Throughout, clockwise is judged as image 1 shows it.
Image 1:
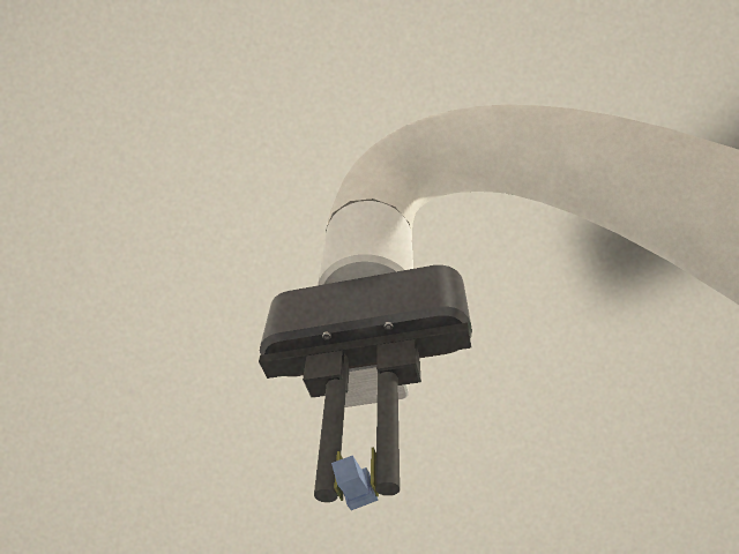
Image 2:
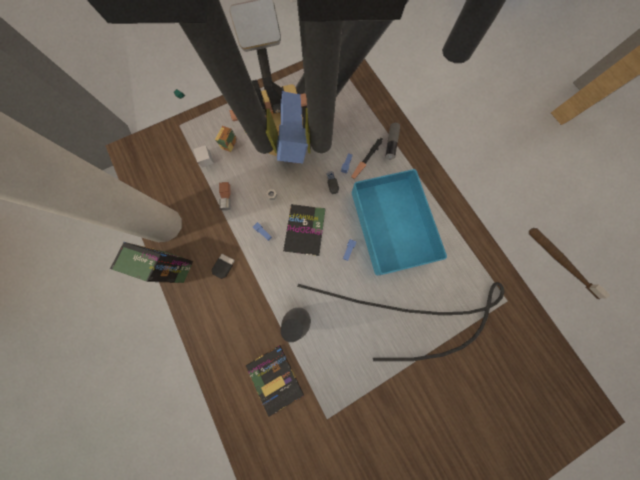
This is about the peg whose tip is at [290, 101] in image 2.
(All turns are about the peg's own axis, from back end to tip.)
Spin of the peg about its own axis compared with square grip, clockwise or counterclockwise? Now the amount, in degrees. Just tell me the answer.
Counterclockwise, 15 degrees
